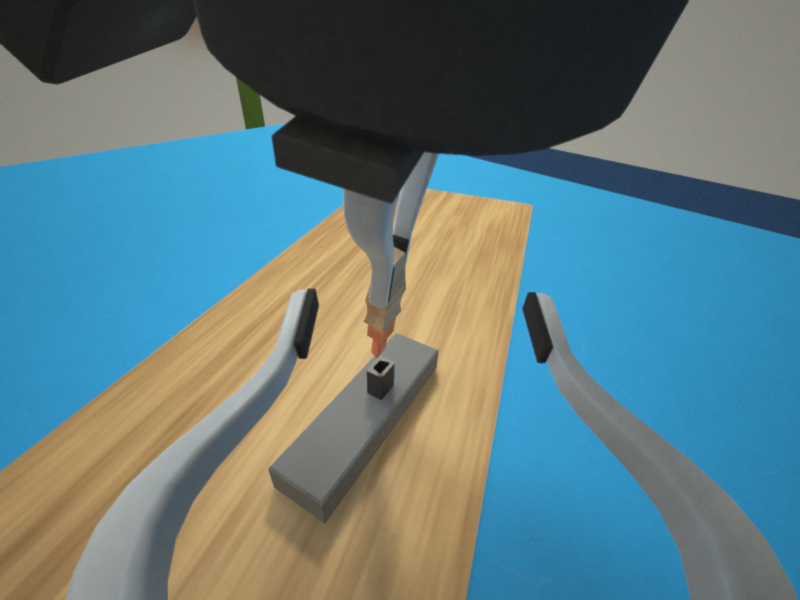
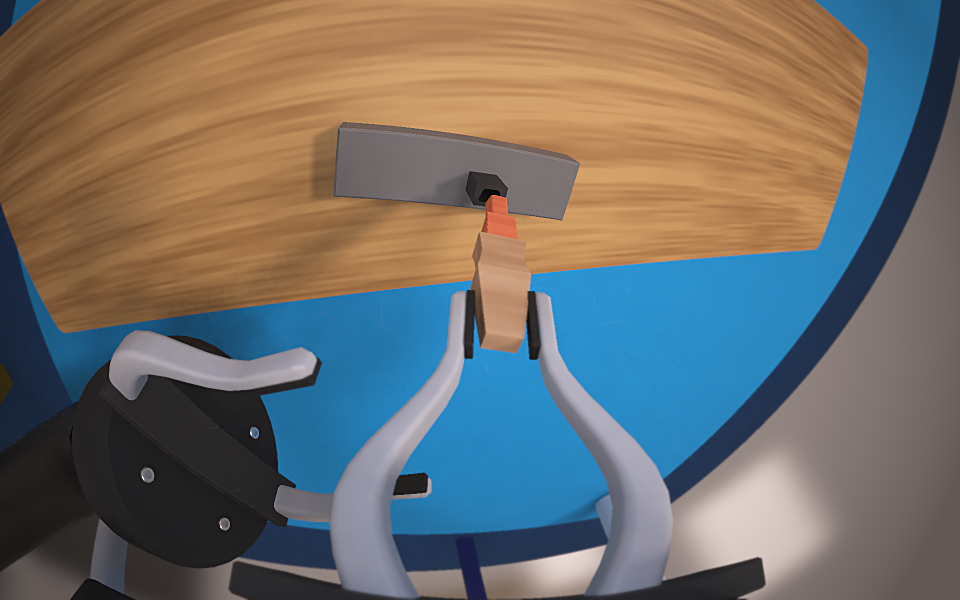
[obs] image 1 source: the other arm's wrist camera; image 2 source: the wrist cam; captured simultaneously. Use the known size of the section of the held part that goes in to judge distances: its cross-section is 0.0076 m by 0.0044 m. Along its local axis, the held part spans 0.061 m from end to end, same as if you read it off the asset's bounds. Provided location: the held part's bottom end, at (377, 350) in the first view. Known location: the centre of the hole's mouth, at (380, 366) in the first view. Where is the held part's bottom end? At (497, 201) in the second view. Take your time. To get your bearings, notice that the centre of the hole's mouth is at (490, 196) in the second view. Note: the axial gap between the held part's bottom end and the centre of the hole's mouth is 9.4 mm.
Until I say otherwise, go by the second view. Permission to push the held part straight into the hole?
No. Swing the held part's rear end 13 degrees right and 10 degrees toward the top of the picture, pivoting on its tip. Shift the held part 2 mm toward the bottom of the picture. Then push it straight in.
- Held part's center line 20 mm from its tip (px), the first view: (381, 325)
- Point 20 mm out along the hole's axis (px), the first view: (380, 334)
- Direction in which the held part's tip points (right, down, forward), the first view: [-0.12, 0.62, 0.77]
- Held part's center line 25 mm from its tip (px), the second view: (499, 245)
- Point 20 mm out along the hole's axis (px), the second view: (504, 217)
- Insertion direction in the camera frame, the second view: [-0.20, -0.58, 0.79]
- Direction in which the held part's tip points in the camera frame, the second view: [0.02, -0.72, 0.69]
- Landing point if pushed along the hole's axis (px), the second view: (491, 192)
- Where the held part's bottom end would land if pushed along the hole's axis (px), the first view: (377, 364)
